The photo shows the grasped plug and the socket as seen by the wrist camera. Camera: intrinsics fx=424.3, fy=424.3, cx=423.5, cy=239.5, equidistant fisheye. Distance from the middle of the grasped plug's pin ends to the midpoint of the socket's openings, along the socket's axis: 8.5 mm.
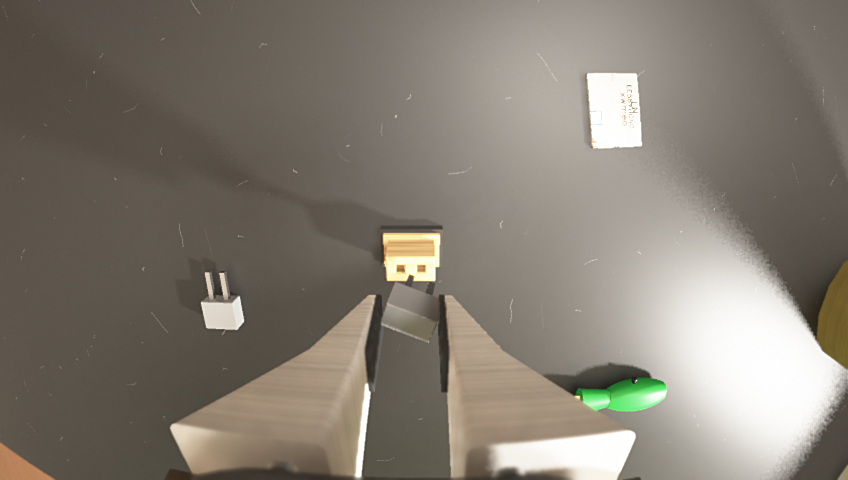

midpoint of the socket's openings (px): [410, 269]
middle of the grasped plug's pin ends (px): [421, 281]
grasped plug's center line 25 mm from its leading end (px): [409, 319]
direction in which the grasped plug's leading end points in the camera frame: [0.15, -0.41, 0.90]
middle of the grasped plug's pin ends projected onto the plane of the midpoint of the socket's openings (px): [421, 269]
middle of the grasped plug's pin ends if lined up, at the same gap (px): [409, 281]
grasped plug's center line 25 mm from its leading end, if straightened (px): [420, 323]
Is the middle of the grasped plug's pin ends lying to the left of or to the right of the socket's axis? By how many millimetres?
right, 4.2 mm
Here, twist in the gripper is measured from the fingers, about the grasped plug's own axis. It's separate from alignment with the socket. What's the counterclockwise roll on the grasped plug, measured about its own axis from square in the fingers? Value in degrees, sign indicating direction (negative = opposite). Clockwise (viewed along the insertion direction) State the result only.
-18.9
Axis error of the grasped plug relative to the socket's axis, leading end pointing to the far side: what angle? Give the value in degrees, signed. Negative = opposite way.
2.5
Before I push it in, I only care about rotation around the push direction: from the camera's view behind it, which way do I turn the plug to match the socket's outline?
Counterclockwise
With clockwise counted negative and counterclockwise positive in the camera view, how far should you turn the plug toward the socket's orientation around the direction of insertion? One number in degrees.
+18.7°
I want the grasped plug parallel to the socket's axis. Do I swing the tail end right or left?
right
